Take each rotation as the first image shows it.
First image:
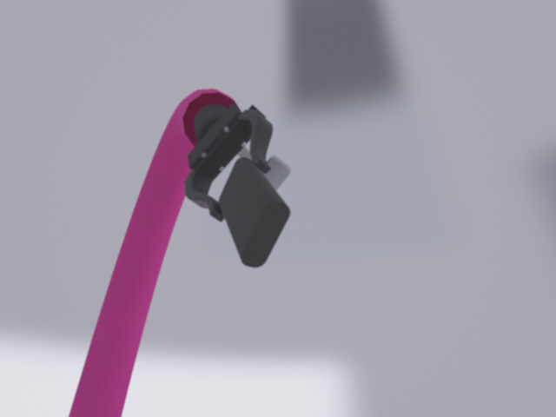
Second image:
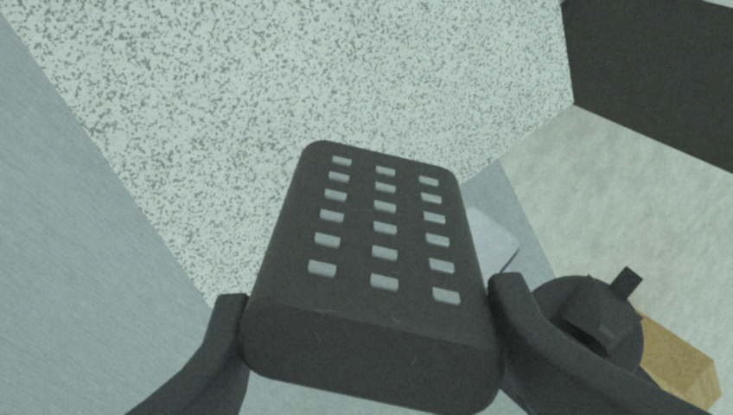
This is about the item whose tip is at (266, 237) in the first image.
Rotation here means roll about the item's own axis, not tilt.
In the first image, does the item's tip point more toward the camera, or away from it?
Toward

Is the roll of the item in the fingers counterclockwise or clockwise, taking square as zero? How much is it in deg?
17 degrees counterclockwise
